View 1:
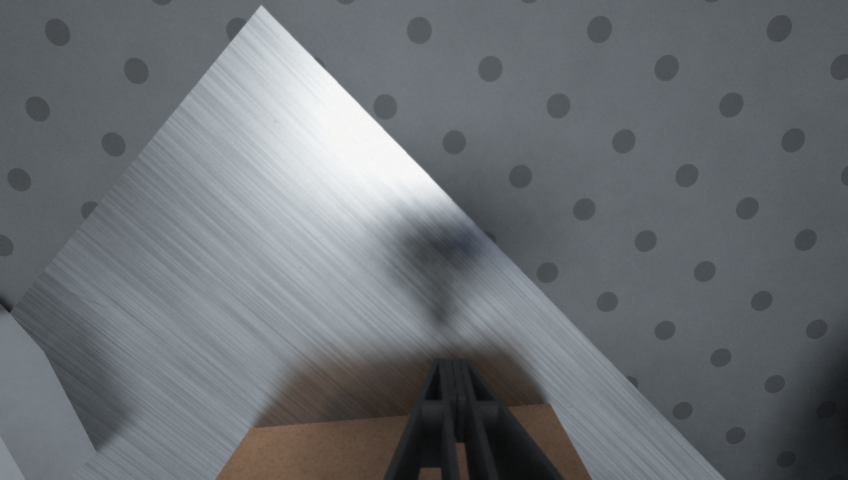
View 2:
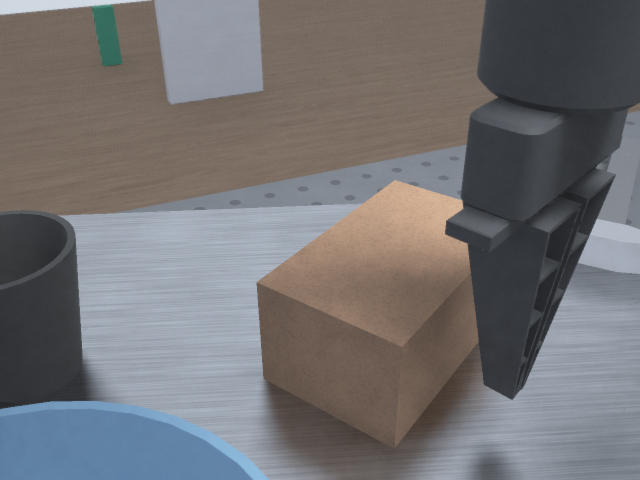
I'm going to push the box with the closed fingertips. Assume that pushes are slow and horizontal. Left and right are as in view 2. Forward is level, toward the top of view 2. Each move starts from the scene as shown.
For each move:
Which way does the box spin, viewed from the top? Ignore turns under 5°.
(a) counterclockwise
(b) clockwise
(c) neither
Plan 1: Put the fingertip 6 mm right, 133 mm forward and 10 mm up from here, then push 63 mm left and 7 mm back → a
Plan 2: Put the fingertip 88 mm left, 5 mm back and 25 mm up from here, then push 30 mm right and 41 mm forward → c
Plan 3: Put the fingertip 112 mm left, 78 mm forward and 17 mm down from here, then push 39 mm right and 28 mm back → a
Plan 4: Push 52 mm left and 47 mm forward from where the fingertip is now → b
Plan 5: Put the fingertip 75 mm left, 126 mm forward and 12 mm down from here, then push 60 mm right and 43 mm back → b
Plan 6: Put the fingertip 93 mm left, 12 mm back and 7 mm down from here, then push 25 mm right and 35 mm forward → c
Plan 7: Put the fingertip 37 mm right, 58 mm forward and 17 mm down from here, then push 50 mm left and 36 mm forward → a
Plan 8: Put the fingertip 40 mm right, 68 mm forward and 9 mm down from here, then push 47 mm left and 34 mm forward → a
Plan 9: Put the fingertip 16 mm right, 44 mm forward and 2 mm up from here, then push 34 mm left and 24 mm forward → a
